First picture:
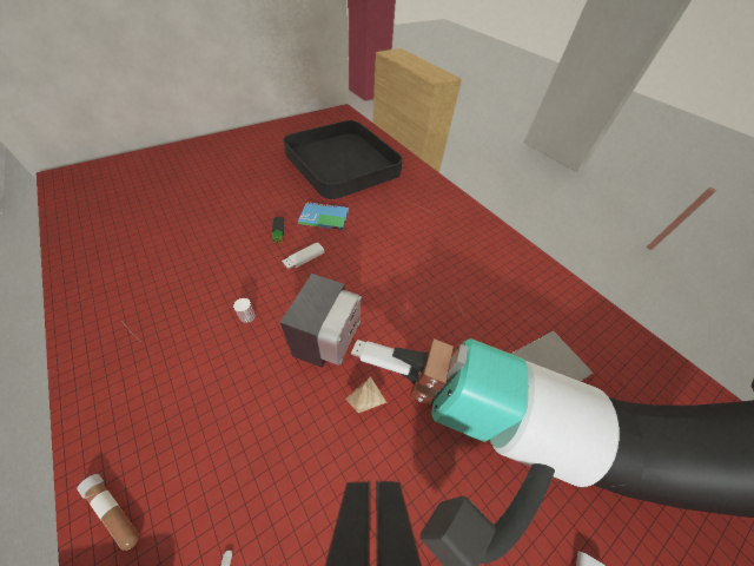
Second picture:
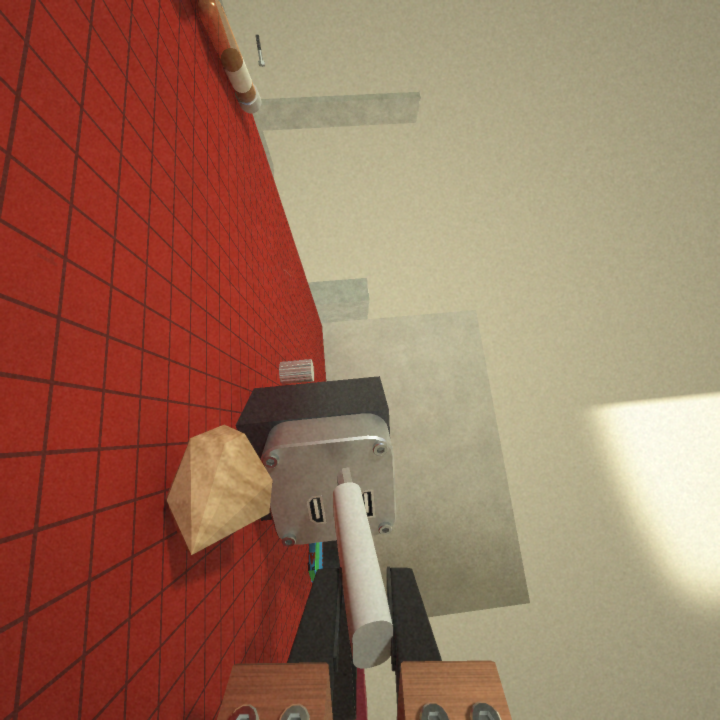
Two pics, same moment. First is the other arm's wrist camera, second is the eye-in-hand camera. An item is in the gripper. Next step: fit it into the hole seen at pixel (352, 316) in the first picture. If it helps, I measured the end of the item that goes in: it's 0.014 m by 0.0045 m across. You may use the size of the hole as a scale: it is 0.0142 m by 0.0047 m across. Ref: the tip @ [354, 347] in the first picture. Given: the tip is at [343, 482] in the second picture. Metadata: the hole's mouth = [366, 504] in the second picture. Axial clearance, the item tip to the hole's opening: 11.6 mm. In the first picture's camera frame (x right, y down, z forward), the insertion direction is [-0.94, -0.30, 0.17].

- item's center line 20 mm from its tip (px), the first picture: [375, 354]
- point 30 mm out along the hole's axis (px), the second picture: [373, 574]
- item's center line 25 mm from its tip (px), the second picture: [354, 544]
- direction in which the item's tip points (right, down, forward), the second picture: [-0.20, -0.38, 0.90]
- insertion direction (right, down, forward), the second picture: [-0.09, -0.39, 0.92]
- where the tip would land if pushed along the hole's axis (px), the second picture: [342, 461]
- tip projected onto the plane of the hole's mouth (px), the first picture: [341, 343]
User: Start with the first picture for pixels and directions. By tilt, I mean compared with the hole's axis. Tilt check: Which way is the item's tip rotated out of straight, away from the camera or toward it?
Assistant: The tip is rotated 6° away from the camera.
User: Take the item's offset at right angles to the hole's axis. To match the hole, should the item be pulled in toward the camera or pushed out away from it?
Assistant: Pushed out
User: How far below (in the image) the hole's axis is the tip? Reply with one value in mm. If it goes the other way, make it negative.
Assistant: 25.3
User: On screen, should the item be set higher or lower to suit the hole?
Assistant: higher
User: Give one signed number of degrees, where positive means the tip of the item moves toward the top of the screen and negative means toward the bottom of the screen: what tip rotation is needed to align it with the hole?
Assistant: 3
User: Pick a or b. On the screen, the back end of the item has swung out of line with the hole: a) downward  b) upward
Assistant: b
